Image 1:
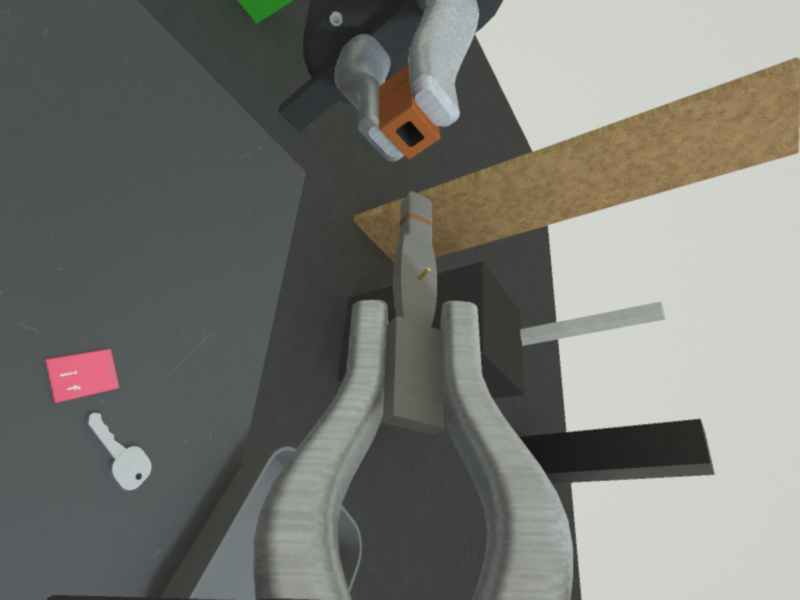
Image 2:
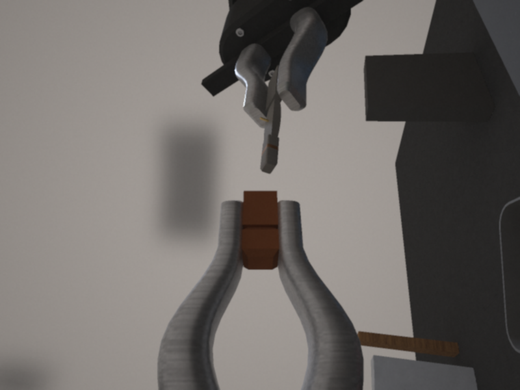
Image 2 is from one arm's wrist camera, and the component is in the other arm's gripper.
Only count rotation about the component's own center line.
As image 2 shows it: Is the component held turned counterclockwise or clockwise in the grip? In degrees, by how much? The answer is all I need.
31° counterclockwise
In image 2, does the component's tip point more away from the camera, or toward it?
toward
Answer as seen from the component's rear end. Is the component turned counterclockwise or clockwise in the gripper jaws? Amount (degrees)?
31° clockwise
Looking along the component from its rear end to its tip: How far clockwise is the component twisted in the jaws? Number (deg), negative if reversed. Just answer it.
31
